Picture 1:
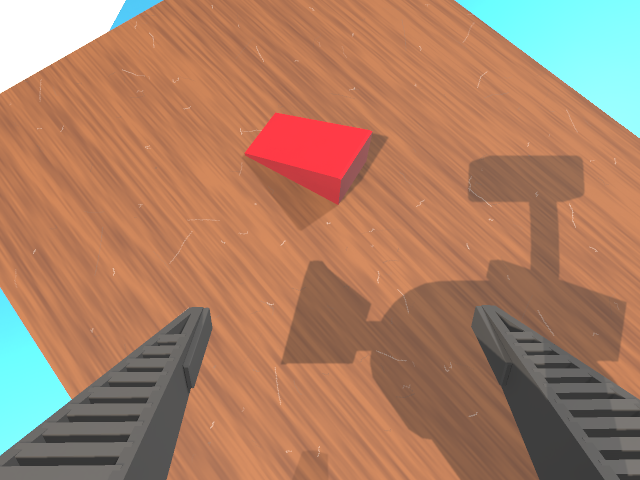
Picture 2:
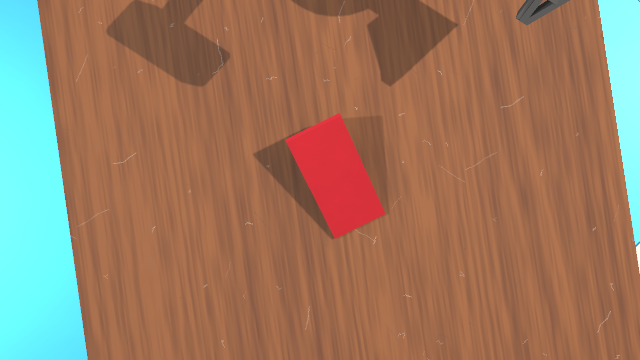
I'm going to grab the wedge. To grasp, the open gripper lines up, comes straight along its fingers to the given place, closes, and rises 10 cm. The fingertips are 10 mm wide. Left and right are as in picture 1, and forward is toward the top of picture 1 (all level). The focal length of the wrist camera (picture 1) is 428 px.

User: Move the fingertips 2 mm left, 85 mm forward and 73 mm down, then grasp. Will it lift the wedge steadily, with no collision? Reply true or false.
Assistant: false

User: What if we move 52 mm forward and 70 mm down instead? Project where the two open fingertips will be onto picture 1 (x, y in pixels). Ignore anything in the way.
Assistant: (248, 248) and (418, 248)

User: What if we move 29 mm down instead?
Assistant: (226, 330) and (450, 328)

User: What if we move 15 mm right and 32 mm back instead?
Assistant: (248, 411) and (529, 408)
